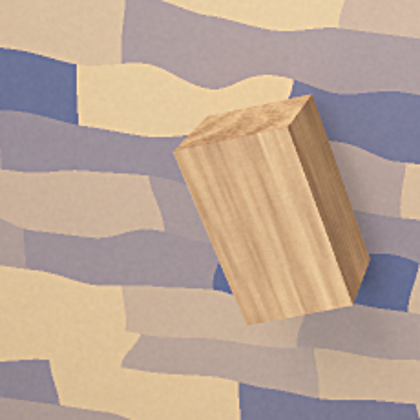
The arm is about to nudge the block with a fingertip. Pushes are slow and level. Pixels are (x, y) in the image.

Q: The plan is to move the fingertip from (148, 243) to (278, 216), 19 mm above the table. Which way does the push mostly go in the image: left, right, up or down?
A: right

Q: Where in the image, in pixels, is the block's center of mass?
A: (279, 209)

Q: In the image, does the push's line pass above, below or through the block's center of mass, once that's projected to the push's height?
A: Through it

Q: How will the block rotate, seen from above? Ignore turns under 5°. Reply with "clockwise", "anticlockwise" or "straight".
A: straight
